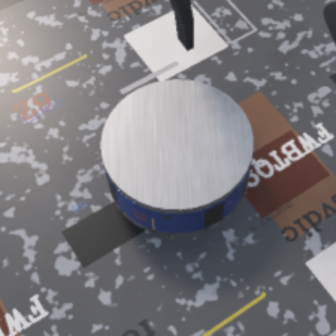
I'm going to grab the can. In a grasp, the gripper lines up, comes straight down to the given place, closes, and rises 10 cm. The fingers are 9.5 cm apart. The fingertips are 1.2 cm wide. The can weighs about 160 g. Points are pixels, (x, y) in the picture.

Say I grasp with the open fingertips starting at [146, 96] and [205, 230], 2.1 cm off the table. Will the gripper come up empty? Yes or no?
No
